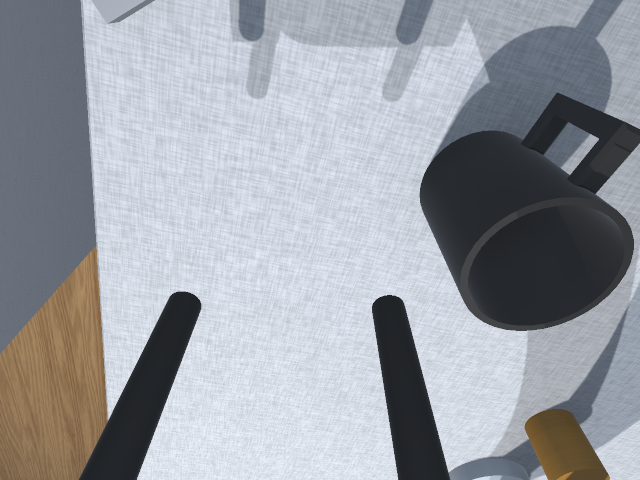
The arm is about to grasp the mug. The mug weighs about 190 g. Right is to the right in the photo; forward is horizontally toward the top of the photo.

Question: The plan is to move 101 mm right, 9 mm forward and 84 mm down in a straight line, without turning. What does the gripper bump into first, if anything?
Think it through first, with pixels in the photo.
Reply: Path of the gripper's tip: [286, 305] to [496, 180]
Height above the table: 121 mm to 36 mm
After 57 mm, a finger hits the mug at [493, 234].
Answer: The mug
